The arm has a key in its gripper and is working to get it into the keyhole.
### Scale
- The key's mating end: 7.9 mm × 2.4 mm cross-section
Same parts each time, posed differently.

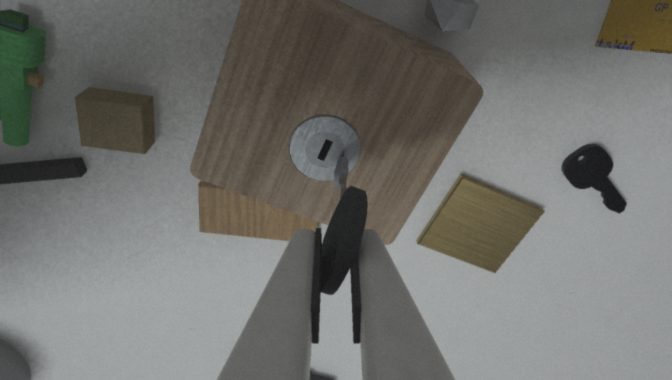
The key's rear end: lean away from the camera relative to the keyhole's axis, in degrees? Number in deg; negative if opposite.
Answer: 0
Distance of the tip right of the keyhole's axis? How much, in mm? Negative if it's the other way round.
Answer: 5.9
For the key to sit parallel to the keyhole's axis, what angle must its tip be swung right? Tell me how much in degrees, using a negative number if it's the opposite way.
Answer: -1
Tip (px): (341, 159)

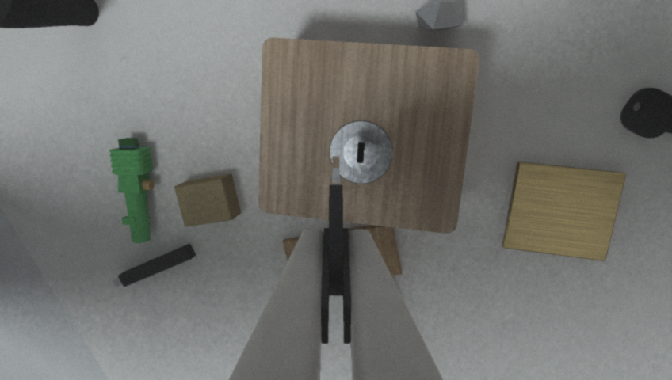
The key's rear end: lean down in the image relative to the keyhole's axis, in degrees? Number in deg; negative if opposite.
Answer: 16
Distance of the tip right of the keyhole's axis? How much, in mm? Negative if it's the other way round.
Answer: -6.3
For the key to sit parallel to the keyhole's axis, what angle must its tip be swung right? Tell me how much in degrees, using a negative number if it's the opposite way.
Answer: 9
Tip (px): (335, 158)
